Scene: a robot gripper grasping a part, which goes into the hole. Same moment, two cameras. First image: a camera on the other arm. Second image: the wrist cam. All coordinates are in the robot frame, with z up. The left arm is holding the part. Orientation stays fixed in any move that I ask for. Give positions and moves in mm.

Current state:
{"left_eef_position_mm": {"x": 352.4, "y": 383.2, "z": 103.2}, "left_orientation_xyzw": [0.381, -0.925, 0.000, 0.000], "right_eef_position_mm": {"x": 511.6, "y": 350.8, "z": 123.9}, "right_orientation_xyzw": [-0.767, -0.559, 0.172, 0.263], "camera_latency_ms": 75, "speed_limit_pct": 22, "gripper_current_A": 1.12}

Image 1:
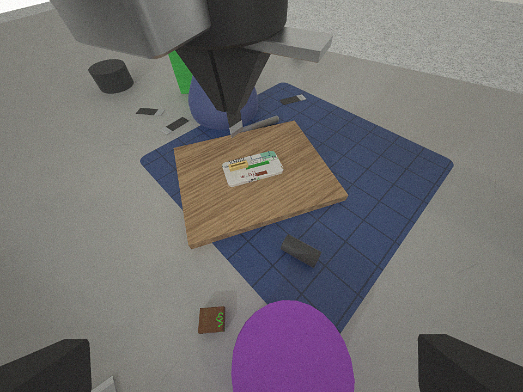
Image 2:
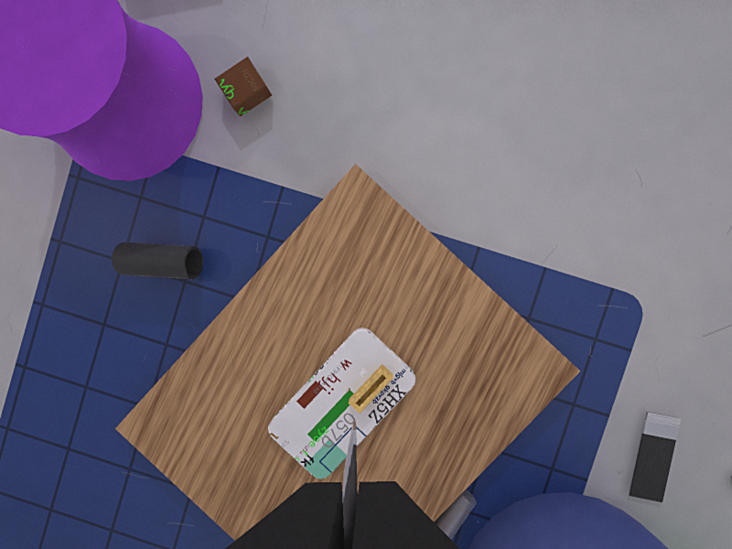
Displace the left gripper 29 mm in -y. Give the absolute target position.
{"x": 352.4, "y": 354.2, "z": 103.2}
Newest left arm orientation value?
[0.381, -0.925, 0.000, 0.000]
